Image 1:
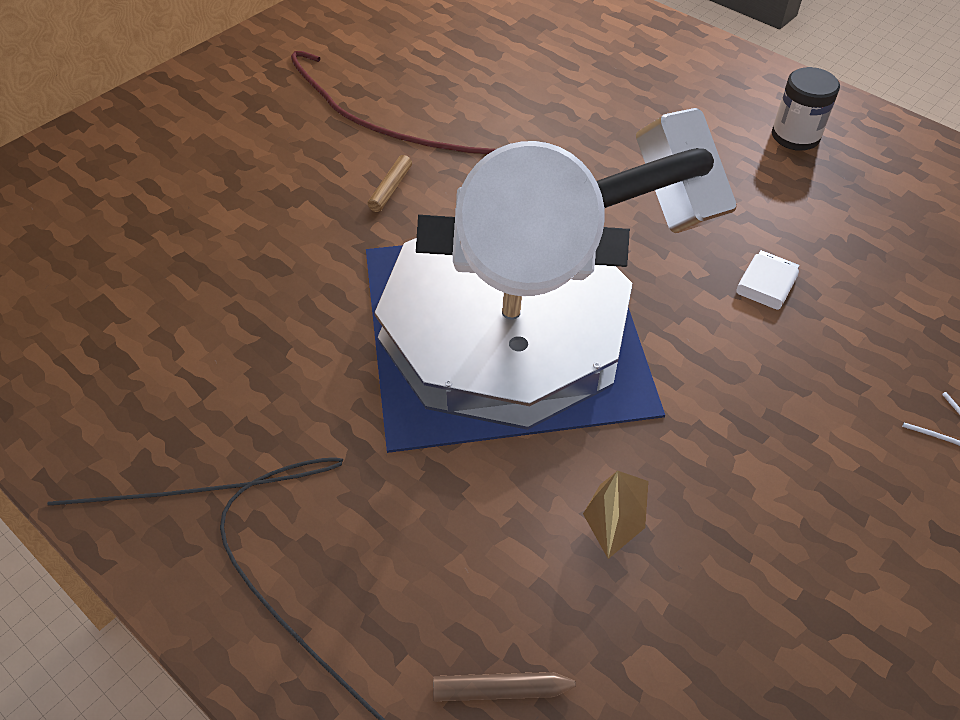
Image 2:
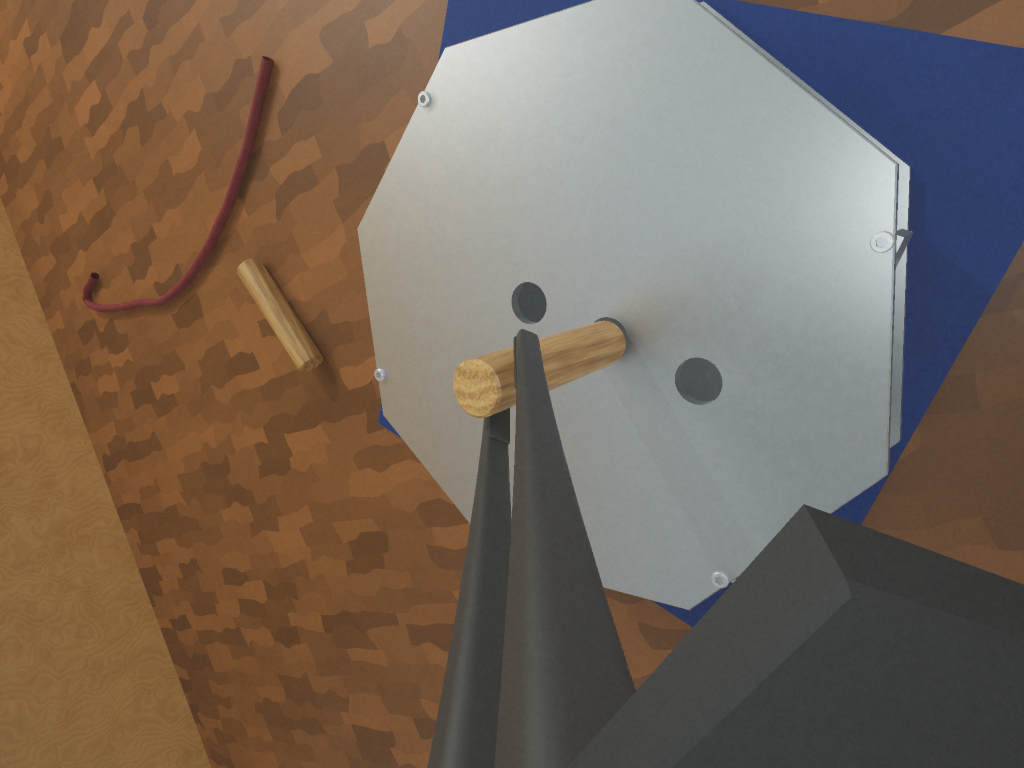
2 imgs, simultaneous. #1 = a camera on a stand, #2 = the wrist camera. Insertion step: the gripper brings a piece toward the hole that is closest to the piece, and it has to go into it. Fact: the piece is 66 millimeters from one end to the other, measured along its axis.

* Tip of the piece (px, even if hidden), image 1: (511, 310)
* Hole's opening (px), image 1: (511, 312)
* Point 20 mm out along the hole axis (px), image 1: (512, 294)
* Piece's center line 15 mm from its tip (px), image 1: (512, 297)
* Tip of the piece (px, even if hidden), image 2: (605, 342)
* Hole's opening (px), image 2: (607, 339)
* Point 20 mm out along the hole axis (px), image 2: (575, 352)
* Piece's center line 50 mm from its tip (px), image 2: (514, 375)
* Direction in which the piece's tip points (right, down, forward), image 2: [0.56, -0.20, 0.80]
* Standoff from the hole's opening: 2.5 mm
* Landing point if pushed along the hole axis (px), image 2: (609, 341)
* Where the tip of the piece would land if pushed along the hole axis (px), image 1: (511, 313)
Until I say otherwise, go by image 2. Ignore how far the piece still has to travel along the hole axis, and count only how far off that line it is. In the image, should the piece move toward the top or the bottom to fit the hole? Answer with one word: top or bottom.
top
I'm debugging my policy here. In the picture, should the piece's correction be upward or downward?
Upward
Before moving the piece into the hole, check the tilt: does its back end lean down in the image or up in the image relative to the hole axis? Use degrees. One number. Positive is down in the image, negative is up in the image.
-1
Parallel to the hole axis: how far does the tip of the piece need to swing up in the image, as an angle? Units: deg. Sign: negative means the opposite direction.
1
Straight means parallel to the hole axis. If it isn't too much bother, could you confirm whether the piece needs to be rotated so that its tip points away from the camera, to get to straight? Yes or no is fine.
No
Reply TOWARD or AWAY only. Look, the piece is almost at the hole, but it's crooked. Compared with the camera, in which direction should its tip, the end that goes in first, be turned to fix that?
TOWARD
